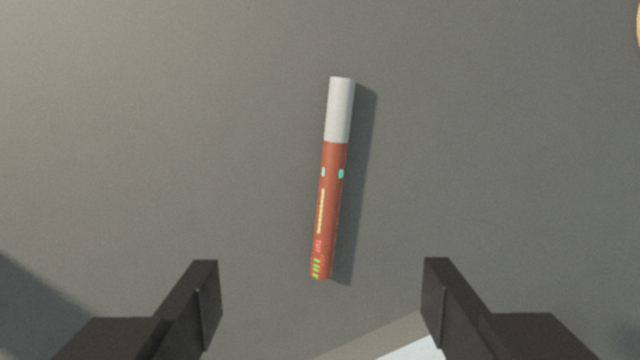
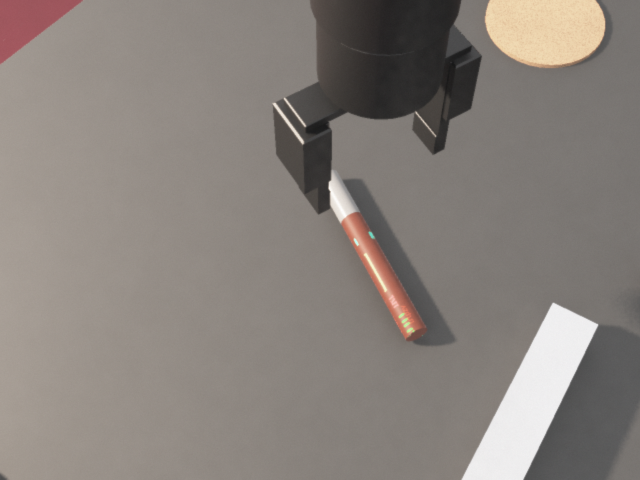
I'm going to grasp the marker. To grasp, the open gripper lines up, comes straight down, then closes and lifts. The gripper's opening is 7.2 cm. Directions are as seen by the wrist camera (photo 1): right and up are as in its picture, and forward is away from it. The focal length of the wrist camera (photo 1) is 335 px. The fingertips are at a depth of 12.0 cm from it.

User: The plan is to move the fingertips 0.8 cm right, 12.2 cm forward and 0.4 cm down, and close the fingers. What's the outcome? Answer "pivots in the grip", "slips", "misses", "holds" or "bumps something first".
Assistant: holds
